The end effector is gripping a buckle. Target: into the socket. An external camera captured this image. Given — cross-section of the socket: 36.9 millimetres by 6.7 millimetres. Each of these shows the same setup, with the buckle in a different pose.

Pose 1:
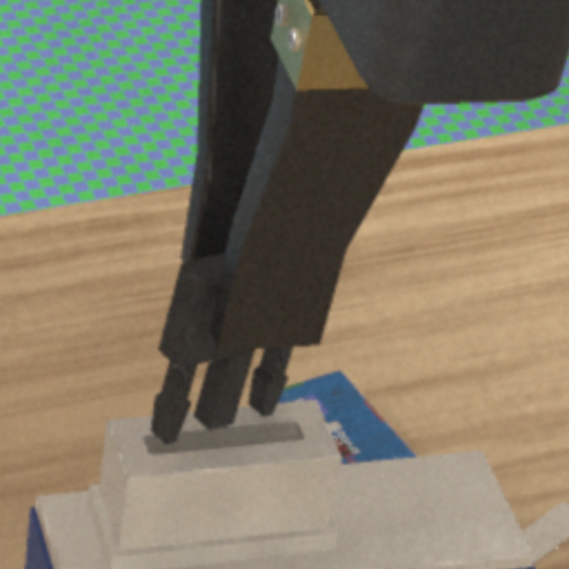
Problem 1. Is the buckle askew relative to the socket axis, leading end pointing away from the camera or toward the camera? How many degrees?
Toward, 8°

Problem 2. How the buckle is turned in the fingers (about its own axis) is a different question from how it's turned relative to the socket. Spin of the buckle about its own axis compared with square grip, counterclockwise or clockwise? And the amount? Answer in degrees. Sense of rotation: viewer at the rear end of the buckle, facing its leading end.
Counterclockwise, 22°
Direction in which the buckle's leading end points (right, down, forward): [-0.21, 0.80, 0.57]
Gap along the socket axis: 3 mm

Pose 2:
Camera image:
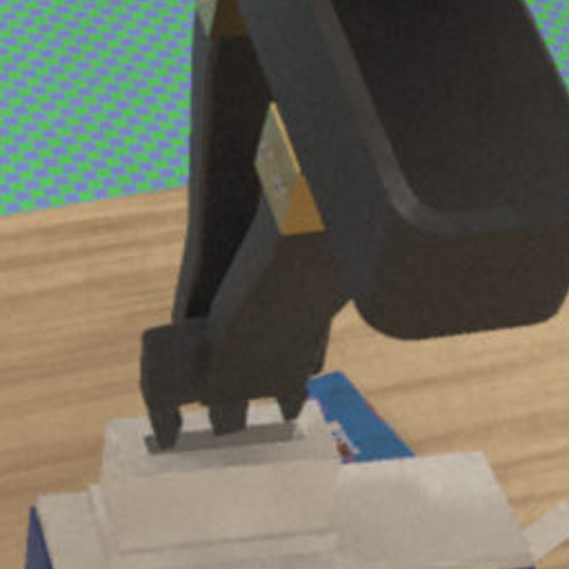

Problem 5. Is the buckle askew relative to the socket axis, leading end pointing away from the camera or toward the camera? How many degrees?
Away, 21°

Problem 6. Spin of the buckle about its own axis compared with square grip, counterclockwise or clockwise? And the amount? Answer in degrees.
0°
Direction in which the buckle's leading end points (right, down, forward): [-0.01, 0.45, 0.89]
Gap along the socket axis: 4 mm

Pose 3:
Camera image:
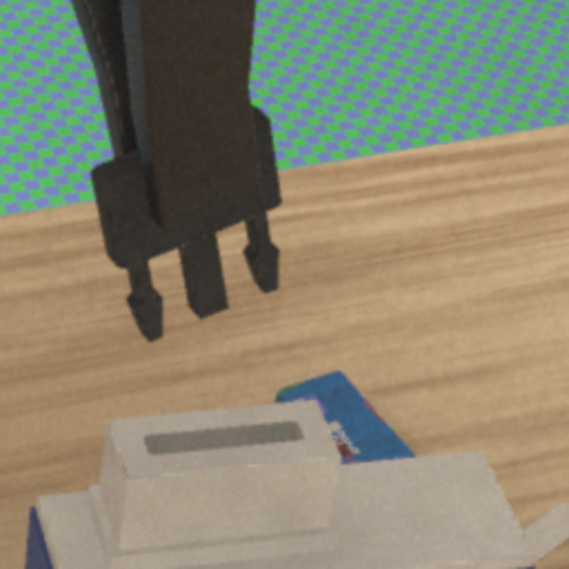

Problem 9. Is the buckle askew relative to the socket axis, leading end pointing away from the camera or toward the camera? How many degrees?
Toward, 1°

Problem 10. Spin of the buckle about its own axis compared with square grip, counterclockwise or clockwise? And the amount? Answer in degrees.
0°
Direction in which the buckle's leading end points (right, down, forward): [0.16, 0.75, 0.64]
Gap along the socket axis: 27 mm

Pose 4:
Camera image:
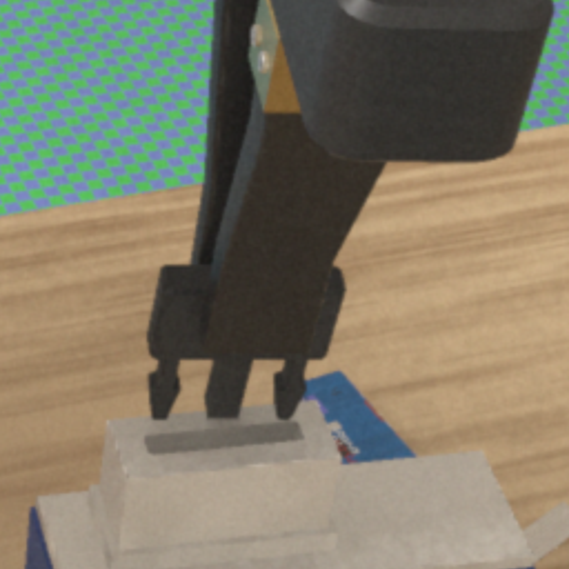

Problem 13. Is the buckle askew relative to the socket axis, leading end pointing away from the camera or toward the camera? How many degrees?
Away, 8°

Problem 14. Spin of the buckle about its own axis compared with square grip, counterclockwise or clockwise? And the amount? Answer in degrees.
0°
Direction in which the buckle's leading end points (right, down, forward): [-0.13, 0.63, 0.77]
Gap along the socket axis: 2 mm

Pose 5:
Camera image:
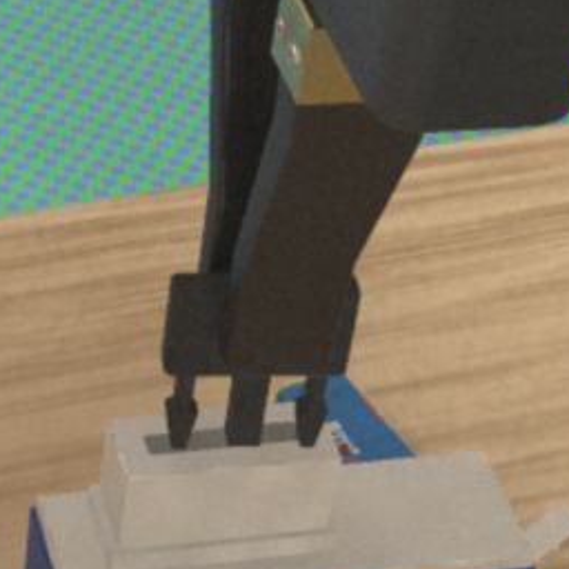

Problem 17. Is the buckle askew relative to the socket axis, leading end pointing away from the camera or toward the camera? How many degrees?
0°

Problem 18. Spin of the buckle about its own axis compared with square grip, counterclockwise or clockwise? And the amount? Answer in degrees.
Clockwise, 7°
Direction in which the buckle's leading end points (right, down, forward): [-0.08, 0.73, 0.67]
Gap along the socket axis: 7 mm

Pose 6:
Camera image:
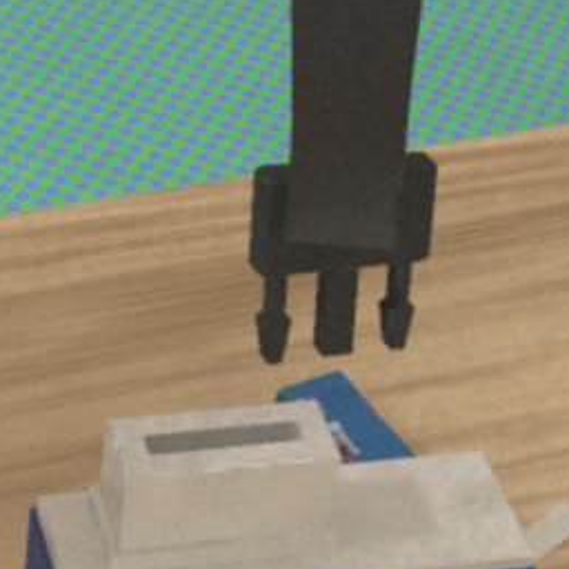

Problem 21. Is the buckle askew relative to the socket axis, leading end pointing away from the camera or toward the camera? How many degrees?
Toward, 13°

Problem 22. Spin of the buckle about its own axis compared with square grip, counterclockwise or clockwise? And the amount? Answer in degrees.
Counterclockwise, 25°
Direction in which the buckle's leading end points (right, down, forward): [-0.02, 0.87, 0.49]
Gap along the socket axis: 23 mm

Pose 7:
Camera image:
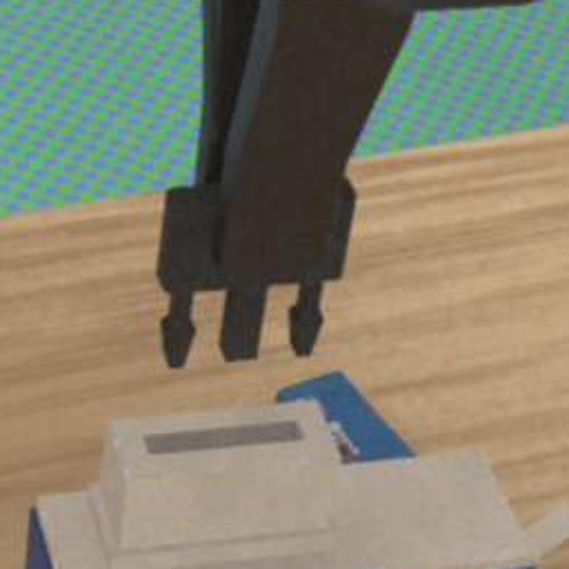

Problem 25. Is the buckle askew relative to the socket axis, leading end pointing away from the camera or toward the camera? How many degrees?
0°

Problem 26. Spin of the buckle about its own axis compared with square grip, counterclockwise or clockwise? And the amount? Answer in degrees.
0°
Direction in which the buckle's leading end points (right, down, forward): [-0.08, 0.73, 0.67]
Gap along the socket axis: 25 mm

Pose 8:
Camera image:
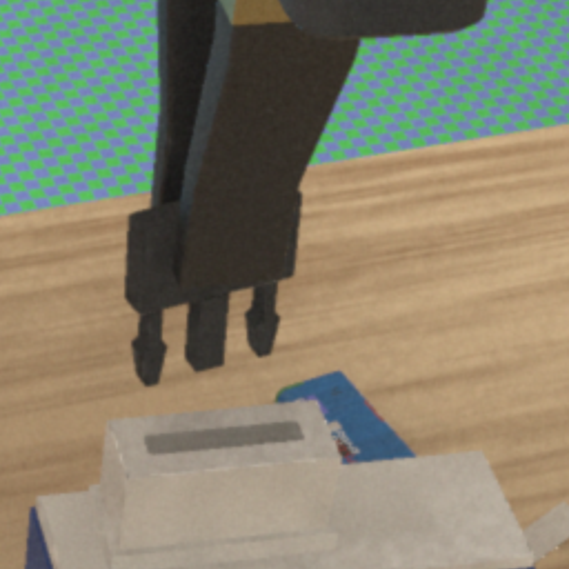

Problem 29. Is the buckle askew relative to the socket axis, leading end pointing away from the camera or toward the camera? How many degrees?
Toward, 3°

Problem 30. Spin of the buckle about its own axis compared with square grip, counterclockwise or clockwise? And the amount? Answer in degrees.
Counterclockwise, 12°
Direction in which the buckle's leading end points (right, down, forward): [-0.04, 0.77, 0.64]
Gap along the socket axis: 6 mm
